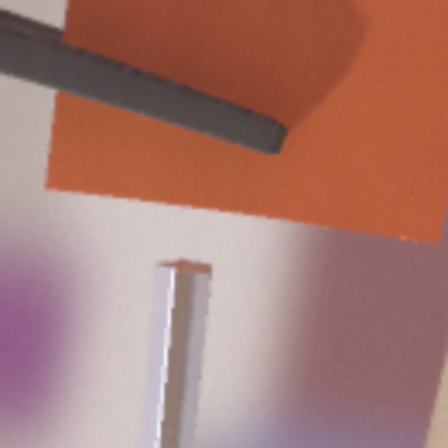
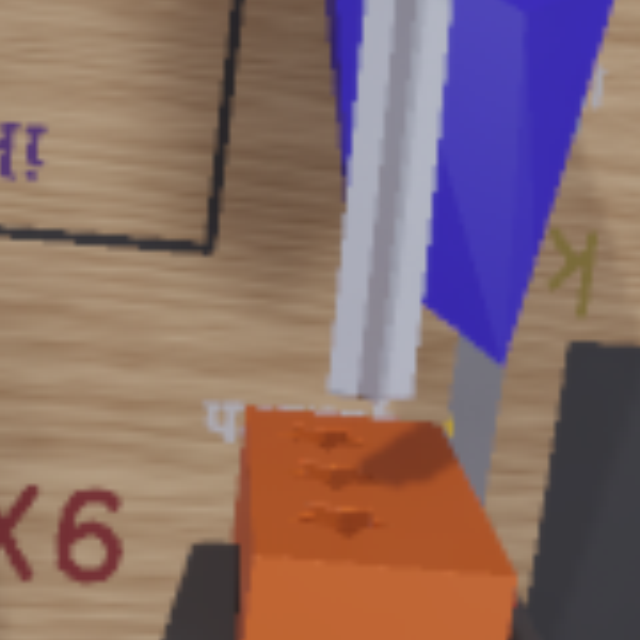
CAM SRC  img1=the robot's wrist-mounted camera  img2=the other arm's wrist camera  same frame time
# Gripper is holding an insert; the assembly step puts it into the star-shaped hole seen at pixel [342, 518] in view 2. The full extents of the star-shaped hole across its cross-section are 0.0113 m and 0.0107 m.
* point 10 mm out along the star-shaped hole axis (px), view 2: (353, 428)
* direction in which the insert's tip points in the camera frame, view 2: [-0.09, 0.99, 0.11]
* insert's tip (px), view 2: (366, 395)
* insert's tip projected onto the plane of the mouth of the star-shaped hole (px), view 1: (197, 193)
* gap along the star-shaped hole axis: 11.6 mm

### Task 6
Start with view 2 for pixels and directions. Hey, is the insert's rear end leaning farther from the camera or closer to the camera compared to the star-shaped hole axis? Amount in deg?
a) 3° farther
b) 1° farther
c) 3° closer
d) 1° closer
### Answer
a

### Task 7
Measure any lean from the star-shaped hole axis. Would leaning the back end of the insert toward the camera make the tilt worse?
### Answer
No
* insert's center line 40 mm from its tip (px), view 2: (402, 33)
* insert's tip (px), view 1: (186, 264)

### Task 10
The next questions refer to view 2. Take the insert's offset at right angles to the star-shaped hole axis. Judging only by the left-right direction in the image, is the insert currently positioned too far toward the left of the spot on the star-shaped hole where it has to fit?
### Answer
No
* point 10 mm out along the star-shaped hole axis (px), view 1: (132, 250)
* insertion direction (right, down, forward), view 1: [0.12, -0.92, -0.37]
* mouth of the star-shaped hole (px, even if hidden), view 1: (141, 188)
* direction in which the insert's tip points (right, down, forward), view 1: [0.06, -0.93, -0.36]

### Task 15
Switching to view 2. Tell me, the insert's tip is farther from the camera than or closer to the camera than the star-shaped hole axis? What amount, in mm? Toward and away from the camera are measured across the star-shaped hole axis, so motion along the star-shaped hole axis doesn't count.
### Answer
farther, 9.1 mm
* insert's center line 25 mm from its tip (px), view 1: (173, 409)

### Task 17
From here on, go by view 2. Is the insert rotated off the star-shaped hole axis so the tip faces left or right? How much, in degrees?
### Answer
right, 1°
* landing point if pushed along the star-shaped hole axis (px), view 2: (354, 494)

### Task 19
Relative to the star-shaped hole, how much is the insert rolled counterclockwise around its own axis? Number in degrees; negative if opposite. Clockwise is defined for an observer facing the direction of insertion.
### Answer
7
